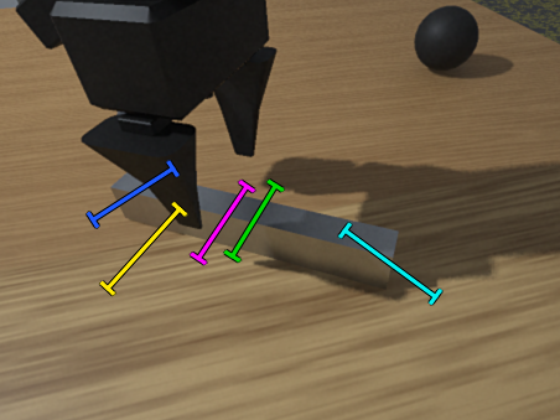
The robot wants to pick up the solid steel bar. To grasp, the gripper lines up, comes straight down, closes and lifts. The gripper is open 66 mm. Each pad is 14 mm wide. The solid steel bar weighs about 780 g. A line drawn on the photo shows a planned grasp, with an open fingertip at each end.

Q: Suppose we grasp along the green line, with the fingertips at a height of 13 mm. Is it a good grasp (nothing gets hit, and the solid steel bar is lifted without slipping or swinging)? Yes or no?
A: Yes
